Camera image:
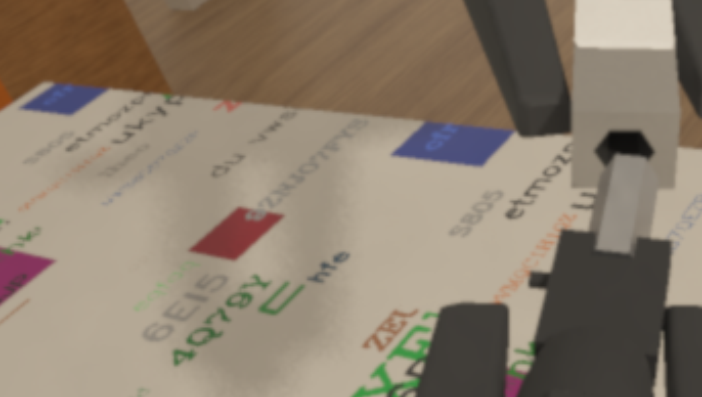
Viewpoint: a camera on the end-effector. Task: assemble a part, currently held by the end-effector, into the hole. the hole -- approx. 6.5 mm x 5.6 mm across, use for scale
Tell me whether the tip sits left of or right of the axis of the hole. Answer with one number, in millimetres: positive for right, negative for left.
+0.5
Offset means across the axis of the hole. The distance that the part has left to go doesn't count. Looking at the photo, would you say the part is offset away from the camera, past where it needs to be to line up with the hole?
No
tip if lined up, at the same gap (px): (625, 190)
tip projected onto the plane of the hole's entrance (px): (629, 136)
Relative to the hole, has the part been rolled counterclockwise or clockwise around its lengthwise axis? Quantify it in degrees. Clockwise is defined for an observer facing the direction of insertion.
0°
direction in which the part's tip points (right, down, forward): [0.12, -0.59, 0.80]
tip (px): (630, 175)
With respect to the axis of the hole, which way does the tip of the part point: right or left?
right
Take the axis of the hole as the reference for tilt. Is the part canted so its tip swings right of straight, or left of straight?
Right
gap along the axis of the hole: 6.2 mm
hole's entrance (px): (624, 151)
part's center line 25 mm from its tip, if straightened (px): (635, 370)
